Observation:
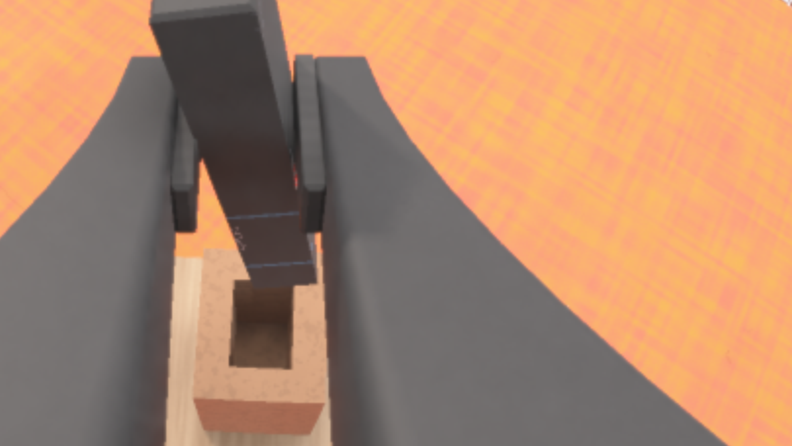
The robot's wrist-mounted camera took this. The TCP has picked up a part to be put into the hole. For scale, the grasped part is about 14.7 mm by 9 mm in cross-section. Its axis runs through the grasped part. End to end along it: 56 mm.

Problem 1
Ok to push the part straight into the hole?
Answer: No. Swing the part's top 10° right and 3° closer to the camera, pivoting on its leading end. Turn it 3° clockwise, as seen from its top. Move the part 2.6 mm left. Then guide it straight in.
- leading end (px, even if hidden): (285, 241)
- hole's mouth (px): (262, 323)
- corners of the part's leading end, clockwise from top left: (257, 201), (311, 197), (314, 282), (257, 286)
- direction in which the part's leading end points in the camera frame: [0.16, 0.59, 0.79]
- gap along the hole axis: 39.9 mm
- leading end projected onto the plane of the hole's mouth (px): (276, 321)
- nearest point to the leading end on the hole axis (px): (266, 243)
